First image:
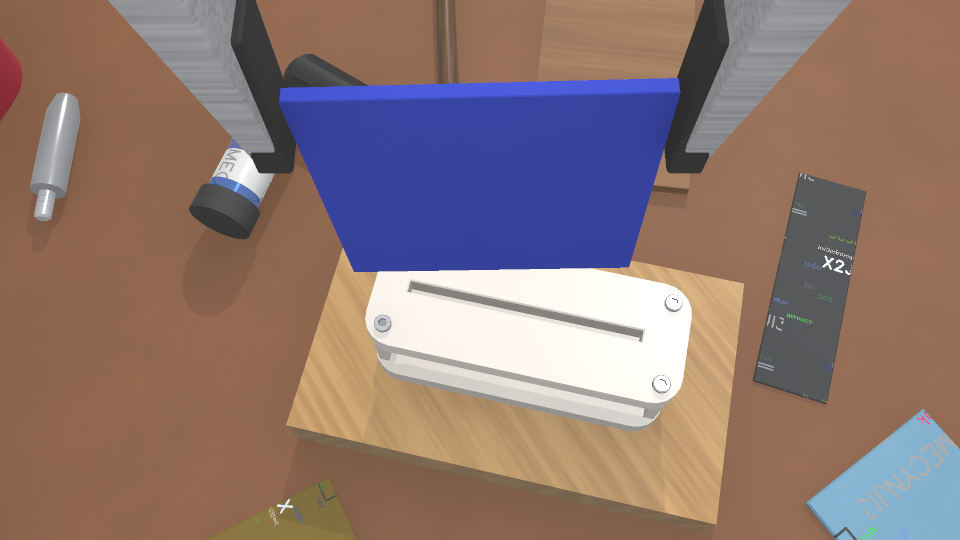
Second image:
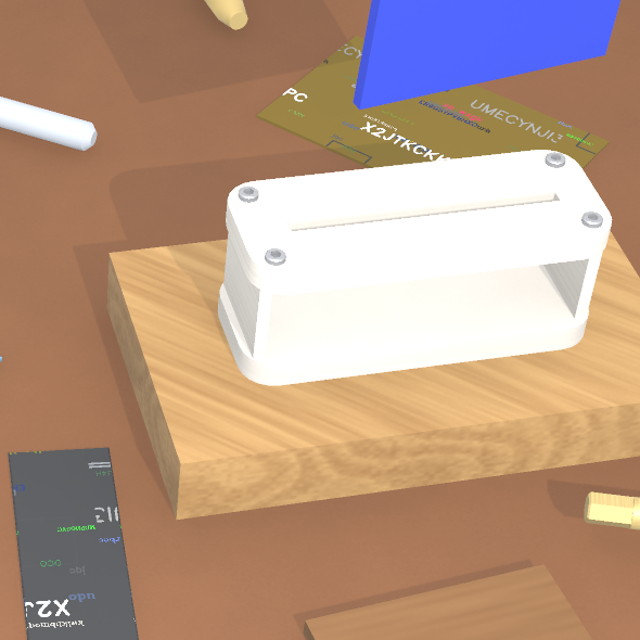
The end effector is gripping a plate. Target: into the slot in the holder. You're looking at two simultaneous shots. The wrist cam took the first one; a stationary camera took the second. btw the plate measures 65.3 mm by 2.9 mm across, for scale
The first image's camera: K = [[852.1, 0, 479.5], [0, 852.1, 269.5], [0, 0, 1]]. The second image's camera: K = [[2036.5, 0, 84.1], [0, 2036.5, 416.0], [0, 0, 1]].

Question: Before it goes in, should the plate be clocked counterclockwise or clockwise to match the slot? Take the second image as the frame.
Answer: clockwise
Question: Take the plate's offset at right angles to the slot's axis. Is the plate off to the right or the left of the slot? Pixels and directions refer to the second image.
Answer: It's off to the right.
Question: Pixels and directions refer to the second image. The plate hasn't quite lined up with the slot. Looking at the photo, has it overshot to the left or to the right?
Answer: It has overshot to the right.
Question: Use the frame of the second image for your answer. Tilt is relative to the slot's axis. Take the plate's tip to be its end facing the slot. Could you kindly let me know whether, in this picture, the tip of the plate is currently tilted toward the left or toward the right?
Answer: The tip is tilted toward the left.
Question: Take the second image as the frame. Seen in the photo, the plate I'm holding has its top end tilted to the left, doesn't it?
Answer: No
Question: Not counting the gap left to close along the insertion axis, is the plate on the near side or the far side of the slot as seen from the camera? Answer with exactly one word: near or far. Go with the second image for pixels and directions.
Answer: far
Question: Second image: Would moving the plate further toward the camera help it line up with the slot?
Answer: Yes
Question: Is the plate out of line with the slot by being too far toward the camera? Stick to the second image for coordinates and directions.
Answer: No
